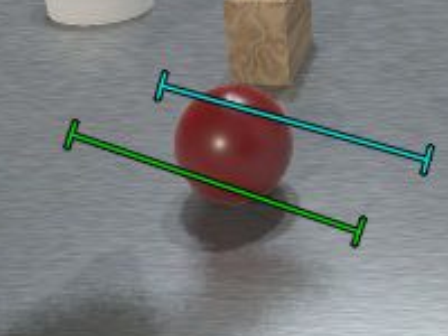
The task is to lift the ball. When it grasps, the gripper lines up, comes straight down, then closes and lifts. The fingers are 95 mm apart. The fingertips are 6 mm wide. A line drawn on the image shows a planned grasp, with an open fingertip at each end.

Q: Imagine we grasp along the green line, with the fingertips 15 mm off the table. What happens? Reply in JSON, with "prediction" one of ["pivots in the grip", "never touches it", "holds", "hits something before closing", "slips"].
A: {"prediction": "slips"}
